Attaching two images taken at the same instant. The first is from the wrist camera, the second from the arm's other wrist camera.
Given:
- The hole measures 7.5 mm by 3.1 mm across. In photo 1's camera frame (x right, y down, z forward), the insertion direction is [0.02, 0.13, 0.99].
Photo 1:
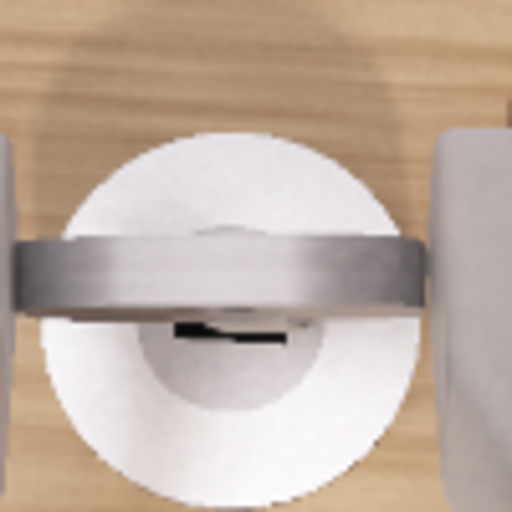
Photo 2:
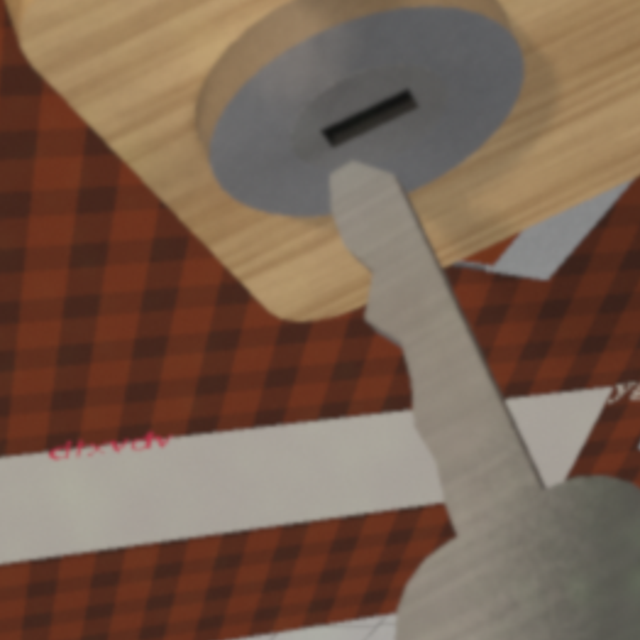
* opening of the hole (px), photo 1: (231, 318)
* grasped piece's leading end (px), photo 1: (278, 314)
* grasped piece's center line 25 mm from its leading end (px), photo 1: (249, 296)
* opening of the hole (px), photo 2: (369, 118)
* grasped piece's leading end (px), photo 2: (347, 174)
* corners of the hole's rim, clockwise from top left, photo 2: (319, 130), (408, 87), (419, 106), (332, 148)
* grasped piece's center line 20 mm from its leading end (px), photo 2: (442, 382)
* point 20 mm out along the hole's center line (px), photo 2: (458, 337)
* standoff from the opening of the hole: 4 mm
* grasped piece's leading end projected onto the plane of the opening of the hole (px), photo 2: (332, 136)
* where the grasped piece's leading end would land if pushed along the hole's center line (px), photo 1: (279, 321)
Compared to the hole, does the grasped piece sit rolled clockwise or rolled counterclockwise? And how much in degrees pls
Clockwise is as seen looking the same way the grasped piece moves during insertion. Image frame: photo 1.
3.4° counterclockwise
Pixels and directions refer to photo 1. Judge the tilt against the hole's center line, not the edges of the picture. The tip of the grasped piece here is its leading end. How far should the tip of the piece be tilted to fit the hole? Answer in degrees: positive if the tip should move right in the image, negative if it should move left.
-3.4°
